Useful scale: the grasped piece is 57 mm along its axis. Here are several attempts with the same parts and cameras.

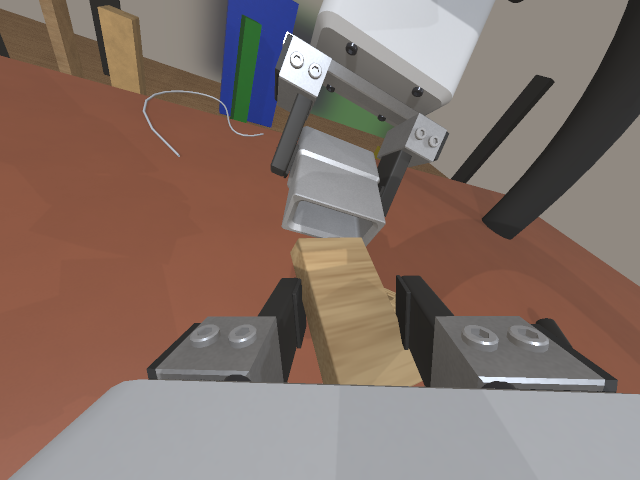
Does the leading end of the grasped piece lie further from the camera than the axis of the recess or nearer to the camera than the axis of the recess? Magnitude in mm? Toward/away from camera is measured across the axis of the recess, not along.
5.8 mm further
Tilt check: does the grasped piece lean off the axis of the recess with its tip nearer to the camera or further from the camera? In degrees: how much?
11 degrees nearer
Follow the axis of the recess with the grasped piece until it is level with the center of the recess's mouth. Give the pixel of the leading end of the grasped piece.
(327, 234)

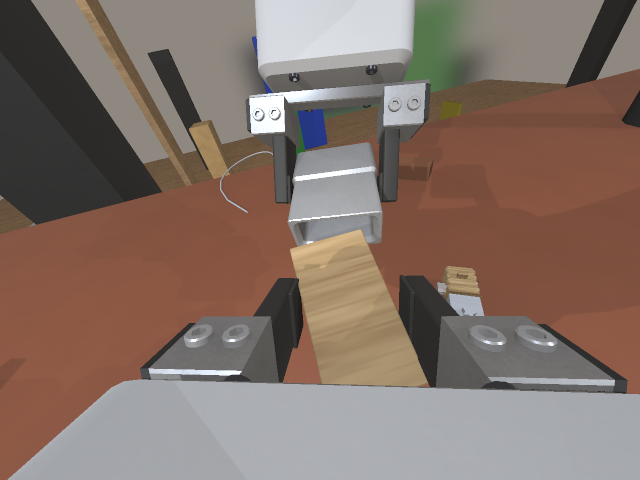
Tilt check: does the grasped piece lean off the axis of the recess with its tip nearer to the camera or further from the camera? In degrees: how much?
10 degrees nearer
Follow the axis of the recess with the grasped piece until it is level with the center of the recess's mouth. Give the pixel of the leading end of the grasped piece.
(326, 232)

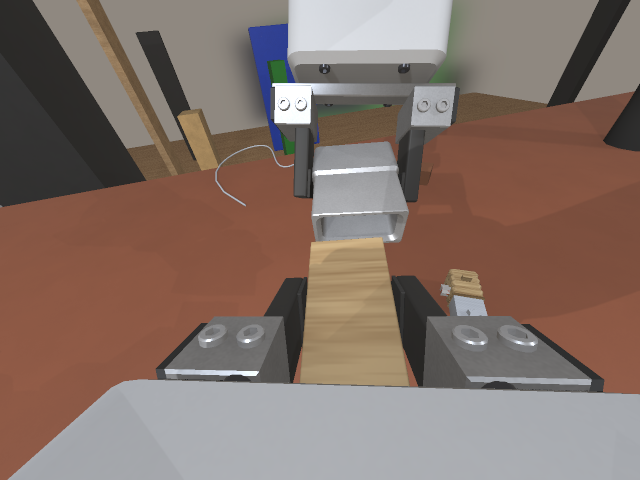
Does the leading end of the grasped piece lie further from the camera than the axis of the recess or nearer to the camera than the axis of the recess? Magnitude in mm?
4.2 mm further
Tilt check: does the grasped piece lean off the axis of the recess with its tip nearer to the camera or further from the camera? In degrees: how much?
0 degrees
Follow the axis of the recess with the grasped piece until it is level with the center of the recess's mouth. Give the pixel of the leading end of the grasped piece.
(346, 236)

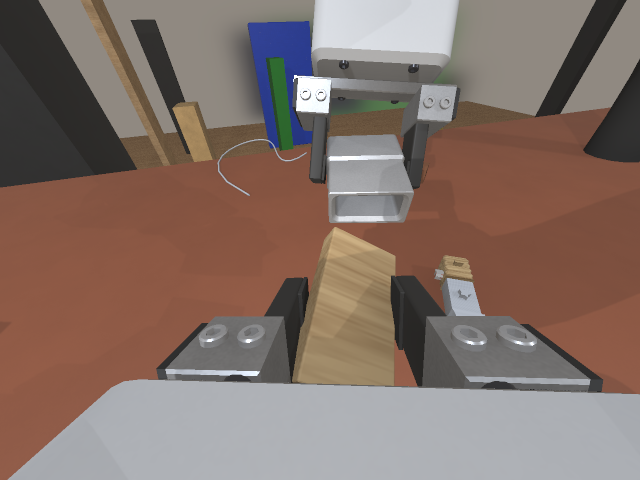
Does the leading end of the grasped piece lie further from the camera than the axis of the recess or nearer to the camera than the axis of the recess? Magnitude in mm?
0.5 mm further
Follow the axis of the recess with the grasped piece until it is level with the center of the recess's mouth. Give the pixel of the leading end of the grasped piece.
(356, 211)
